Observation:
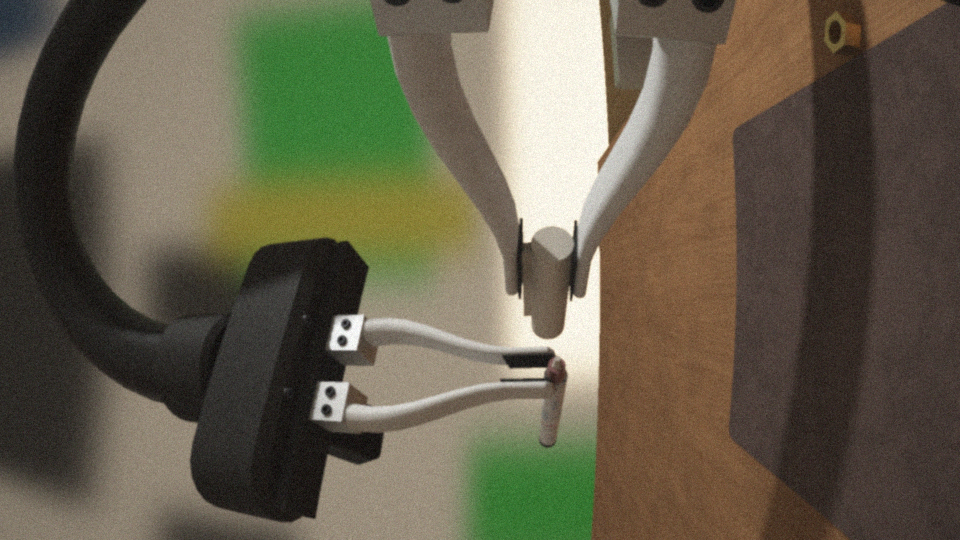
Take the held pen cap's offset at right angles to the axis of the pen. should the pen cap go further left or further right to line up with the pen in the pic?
further right
